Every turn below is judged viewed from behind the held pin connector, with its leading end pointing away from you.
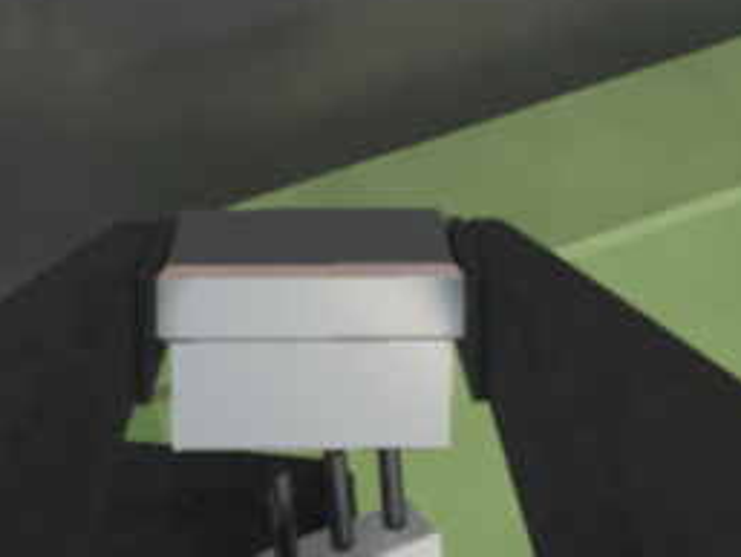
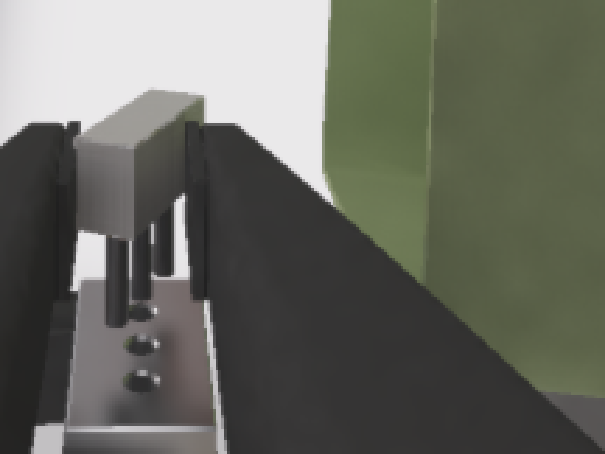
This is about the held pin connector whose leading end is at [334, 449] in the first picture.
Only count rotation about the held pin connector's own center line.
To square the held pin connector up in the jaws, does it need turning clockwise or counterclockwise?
Counterclockwise

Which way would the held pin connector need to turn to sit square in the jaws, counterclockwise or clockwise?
Counterclockwise
